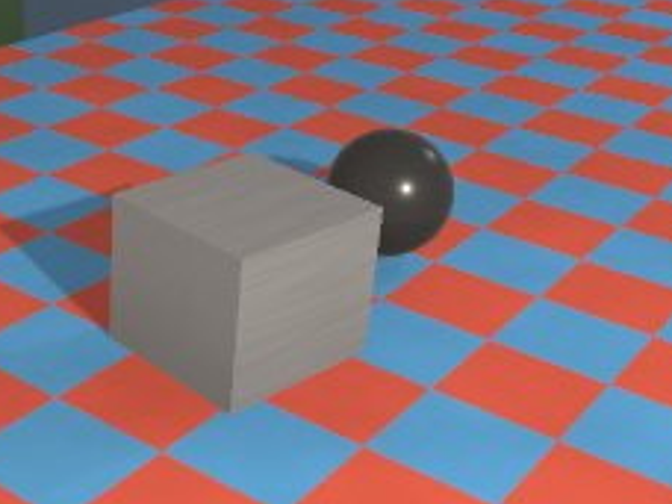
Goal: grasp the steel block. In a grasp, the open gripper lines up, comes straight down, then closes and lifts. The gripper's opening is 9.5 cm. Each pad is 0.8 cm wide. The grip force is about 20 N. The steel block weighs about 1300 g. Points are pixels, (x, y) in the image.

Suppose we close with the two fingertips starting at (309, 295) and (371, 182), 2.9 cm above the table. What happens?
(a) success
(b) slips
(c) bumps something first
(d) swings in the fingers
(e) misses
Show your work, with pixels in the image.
Way in: a finger hits the steel block at (318, 232).
Answer: c
